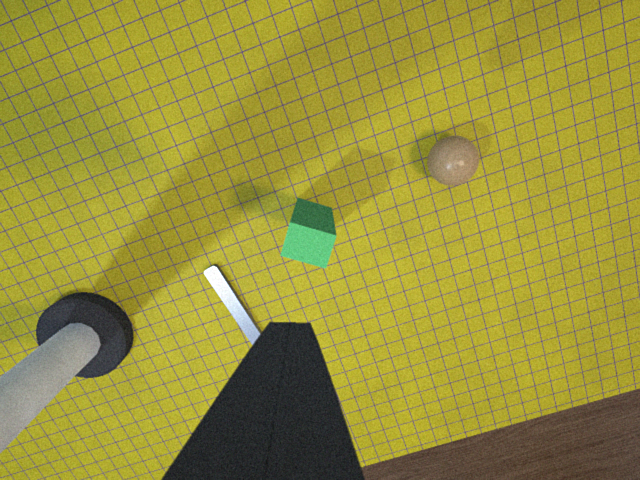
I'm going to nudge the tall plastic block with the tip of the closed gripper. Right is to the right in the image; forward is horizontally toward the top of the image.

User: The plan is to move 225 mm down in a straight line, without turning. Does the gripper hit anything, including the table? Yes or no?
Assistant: Yes
